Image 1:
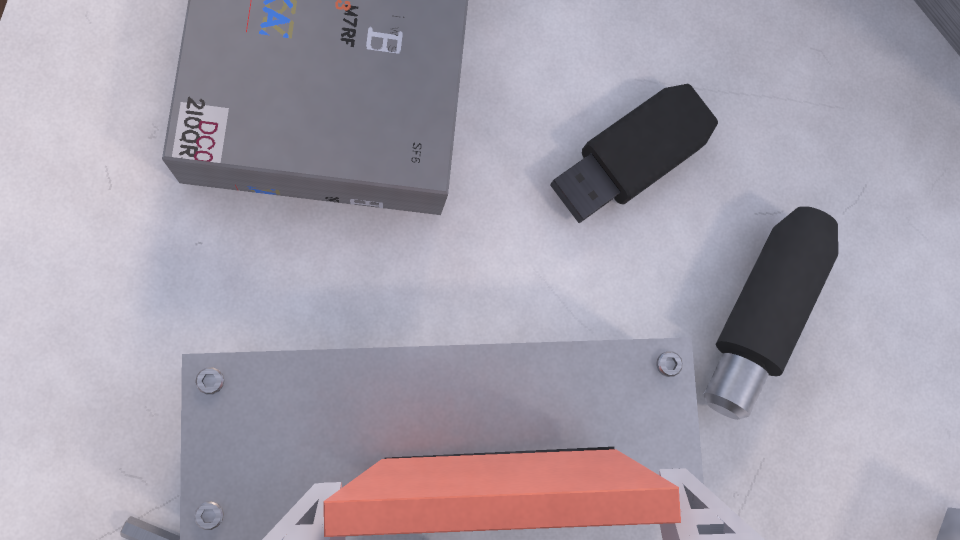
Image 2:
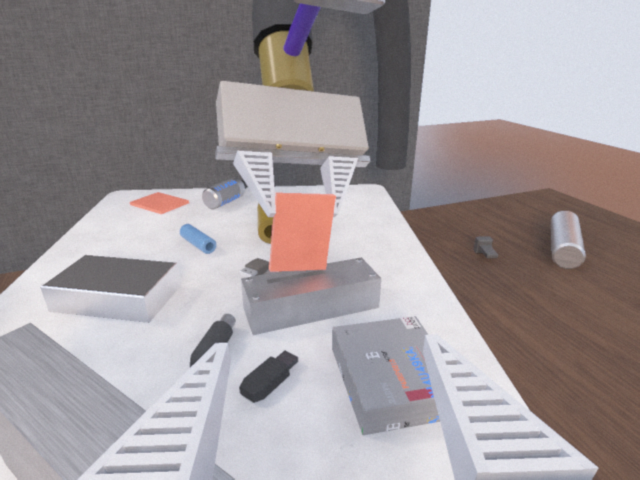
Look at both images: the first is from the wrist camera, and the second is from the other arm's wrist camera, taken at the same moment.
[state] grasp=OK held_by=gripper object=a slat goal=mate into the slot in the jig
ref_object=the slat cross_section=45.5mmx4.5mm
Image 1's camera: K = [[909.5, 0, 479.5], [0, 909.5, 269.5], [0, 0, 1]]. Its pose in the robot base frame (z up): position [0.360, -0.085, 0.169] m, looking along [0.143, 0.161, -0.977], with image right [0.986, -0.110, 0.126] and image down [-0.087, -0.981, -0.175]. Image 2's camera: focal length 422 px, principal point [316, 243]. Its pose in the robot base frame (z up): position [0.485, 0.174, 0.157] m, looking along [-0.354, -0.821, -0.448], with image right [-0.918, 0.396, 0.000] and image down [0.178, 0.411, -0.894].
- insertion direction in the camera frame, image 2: [0.00, 0.89, 0.45]

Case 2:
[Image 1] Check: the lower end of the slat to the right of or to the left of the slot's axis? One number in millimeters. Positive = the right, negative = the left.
-2

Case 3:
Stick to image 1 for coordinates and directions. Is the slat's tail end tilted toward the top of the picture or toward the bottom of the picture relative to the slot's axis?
down

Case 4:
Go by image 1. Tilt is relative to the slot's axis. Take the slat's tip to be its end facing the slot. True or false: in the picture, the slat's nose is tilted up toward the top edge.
True
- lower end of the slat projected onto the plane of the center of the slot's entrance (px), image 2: [298, 276]
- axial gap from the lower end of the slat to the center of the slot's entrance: 6 mm
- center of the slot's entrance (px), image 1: [502, 466]
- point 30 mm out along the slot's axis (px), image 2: [295, 242]
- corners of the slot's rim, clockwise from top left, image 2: [266, 279], [322, 269], [325, 273], [267, 283]
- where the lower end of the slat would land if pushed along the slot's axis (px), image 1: [494, 464]

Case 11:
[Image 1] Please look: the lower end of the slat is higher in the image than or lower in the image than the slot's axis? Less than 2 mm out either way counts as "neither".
neither
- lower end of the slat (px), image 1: [499, 465]
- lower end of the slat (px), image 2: [297, 269]
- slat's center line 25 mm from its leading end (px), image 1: [500, 480]

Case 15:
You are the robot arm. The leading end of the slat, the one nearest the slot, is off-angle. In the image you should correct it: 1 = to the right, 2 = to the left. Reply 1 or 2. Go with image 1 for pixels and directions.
2

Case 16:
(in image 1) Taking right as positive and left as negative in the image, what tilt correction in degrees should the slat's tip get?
-8.2°
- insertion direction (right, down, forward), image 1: [-0.13, 0.17, 0.98]
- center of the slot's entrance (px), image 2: [296, 276]
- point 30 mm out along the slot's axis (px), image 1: [528, 473]
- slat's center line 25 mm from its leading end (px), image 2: [301, 239]
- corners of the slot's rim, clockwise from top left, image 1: [384, 457], [614, 446], [616, 475], [385, 487]
